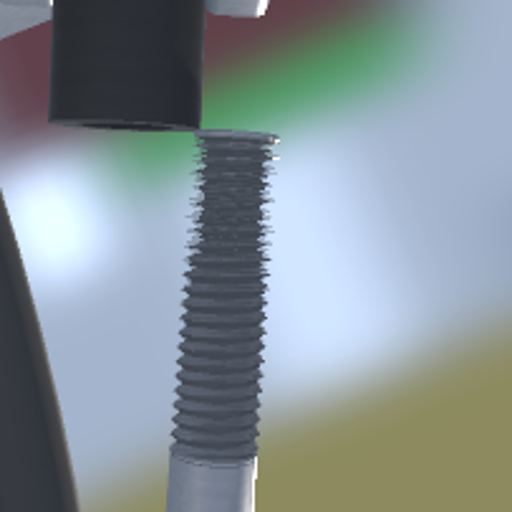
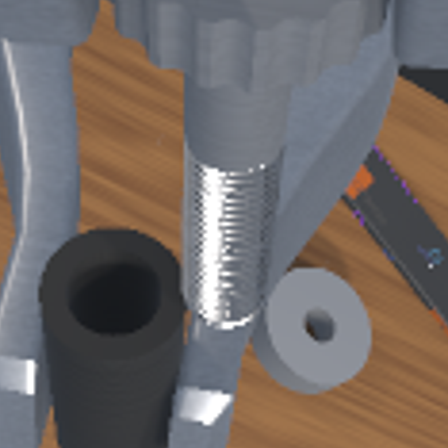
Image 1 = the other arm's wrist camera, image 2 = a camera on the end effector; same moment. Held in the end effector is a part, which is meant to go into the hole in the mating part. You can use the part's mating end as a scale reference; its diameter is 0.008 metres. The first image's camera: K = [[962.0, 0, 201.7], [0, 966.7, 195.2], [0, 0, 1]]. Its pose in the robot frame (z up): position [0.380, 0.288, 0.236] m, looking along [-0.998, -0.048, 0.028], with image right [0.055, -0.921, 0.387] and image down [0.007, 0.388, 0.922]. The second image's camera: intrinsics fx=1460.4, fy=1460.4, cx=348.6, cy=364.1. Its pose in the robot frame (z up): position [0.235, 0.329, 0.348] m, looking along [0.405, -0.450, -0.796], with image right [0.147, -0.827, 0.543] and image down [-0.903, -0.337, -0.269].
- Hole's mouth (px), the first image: (124, 126)
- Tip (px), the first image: (236, 132)
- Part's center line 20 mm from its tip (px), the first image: (220, 358)
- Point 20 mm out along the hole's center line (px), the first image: (115, 348)
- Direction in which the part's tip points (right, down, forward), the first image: [0.07, -1.00, -0.01]
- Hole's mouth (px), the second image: (114, 292)
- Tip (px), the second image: (224, 291)
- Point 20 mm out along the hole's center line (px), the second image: (112, 185)
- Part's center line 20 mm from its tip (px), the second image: (231, 184)
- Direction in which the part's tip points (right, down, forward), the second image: [-0.11, 0.39, 0.91]
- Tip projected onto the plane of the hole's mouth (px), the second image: (223, 293)
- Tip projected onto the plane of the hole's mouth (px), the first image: (236, 129)
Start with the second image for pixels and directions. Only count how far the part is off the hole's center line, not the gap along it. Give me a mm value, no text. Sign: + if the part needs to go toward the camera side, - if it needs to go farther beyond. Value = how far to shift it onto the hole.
1
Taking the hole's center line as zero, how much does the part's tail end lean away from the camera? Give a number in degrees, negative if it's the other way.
0
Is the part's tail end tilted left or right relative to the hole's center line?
Left
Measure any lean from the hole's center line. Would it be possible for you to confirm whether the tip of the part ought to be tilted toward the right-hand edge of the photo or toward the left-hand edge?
It ought to be tilted toward the left-hand edge.
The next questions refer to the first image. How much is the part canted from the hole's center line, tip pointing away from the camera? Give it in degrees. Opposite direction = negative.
0
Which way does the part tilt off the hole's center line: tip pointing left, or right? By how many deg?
Right, 2°
